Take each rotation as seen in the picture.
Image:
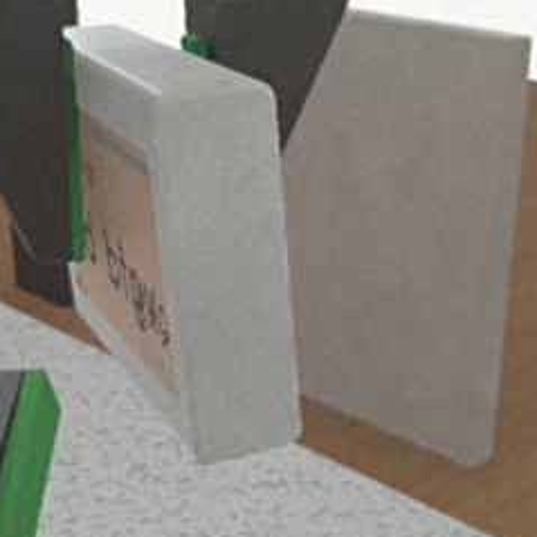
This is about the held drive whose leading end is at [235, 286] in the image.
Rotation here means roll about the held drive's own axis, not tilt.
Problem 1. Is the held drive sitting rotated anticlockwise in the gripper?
yes

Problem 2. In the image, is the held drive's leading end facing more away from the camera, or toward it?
toward
